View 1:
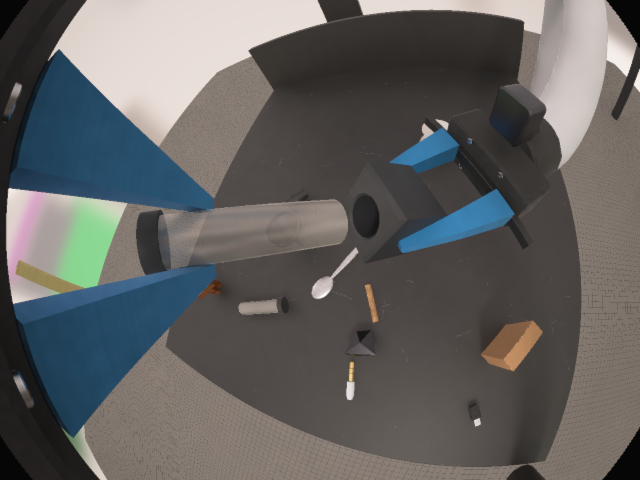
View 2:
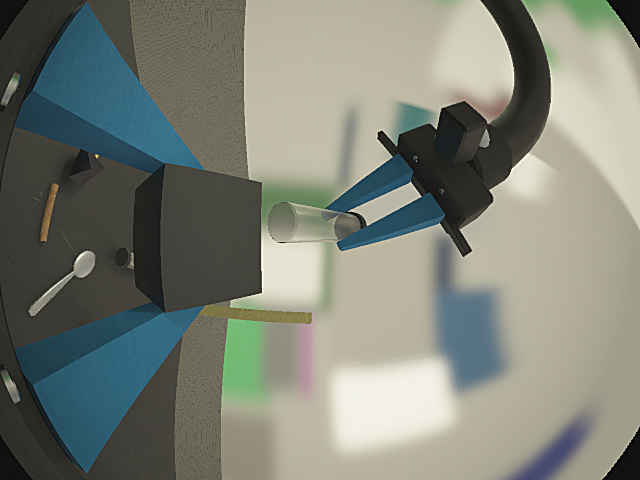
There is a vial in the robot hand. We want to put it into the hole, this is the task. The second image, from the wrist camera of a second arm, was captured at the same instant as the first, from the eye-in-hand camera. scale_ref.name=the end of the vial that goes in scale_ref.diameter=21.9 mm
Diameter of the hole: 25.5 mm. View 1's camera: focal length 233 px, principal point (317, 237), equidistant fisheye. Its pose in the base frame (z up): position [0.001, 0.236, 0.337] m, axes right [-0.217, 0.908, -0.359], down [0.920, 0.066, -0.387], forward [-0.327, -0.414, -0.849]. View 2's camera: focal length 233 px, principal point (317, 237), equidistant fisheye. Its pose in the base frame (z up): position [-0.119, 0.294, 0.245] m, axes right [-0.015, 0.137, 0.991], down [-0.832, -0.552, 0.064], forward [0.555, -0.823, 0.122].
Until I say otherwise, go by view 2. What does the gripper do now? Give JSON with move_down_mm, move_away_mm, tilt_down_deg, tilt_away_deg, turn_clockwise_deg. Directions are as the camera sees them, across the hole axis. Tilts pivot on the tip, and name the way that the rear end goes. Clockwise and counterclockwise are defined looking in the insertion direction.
{"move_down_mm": 7.4, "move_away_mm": 7.8, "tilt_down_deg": 0, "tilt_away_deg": 0, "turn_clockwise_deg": 0}
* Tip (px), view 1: (336, 221)
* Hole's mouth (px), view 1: (363, 216)
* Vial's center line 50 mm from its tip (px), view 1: (232, 233)
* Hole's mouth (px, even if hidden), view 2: (230, 235)
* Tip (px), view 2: (280, 222)
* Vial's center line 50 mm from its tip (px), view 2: (329, 226)
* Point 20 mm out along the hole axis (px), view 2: (261, 235)
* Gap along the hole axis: 25.7 mm
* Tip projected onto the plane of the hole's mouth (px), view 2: (241, 219)
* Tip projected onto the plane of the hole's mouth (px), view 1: (375, 217)
